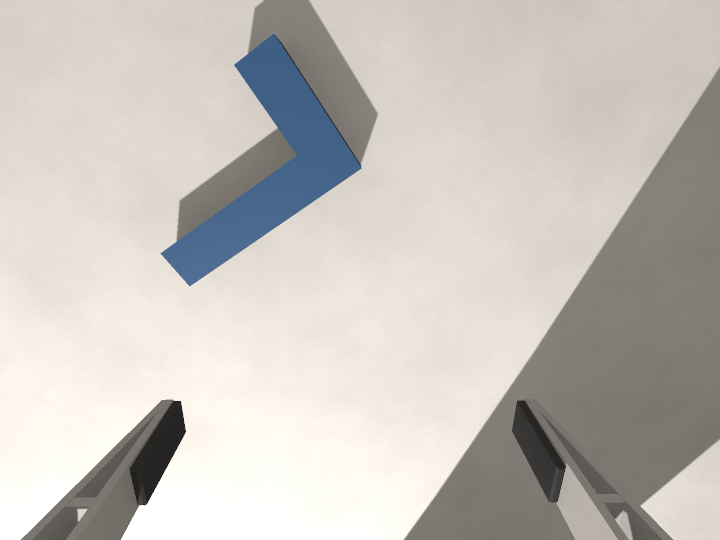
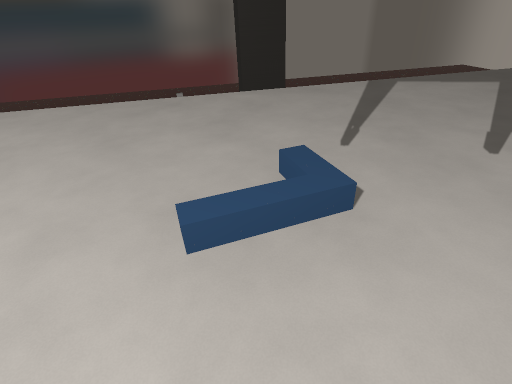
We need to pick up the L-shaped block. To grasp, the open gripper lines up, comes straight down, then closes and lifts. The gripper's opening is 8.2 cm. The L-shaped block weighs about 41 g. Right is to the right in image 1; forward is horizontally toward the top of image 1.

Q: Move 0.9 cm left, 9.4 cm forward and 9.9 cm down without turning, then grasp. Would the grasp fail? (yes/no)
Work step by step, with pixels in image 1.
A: Open fingertips: [224, 54] and [429, 58]
Their height above the table: 0.9 cm
Way in: clear.
The fingers overlap it by 0.9 cm from their tips.
They meet a corner or a slope.
That's too steep for friction to hold.
Answer: yes
